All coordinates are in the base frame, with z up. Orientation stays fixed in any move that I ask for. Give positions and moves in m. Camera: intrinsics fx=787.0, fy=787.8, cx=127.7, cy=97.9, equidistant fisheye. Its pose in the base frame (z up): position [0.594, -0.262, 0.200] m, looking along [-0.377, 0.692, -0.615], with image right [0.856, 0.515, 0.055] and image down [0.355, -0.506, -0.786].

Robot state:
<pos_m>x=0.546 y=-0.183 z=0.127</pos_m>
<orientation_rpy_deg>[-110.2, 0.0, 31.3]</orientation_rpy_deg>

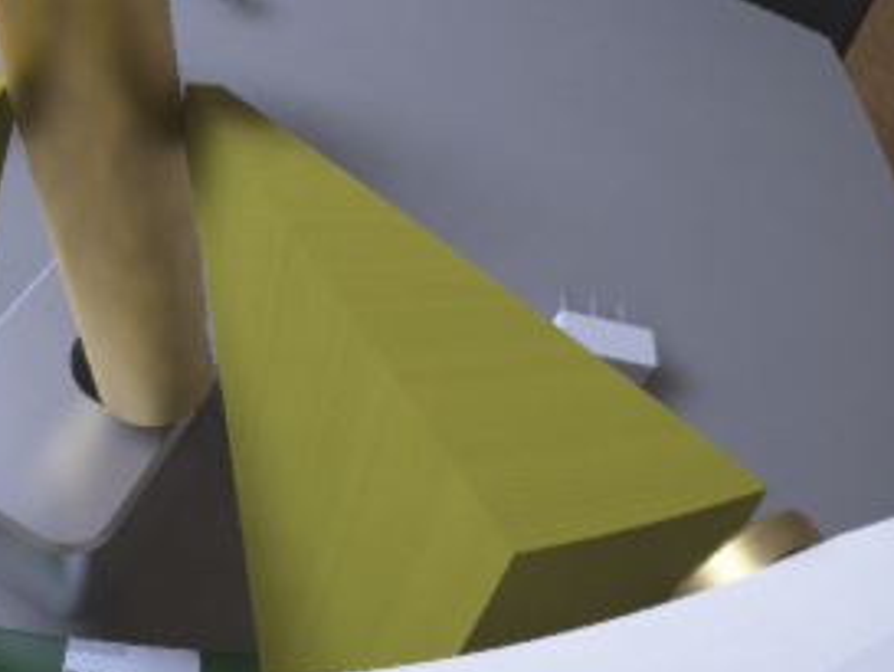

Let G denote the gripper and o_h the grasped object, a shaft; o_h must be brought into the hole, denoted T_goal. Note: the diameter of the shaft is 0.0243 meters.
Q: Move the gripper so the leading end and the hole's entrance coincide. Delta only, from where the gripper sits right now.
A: x=-0.008 y=0.002 z=-0.004
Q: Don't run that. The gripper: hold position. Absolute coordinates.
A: x=0.546 y=-0.183 z=0.127
